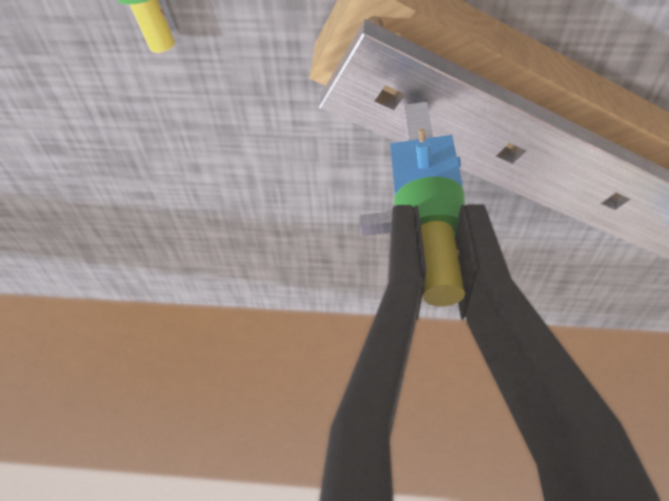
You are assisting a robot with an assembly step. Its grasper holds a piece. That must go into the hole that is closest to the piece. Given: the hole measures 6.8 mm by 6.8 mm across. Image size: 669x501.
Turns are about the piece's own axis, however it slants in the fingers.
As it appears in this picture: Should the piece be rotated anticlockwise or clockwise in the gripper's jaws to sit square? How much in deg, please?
Clockwise, 9°
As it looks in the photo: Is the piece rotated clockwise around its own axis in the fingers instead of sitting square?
No
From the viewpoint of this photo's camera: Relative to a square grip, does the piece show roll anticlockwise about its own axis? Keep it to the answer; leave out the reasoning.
Yes
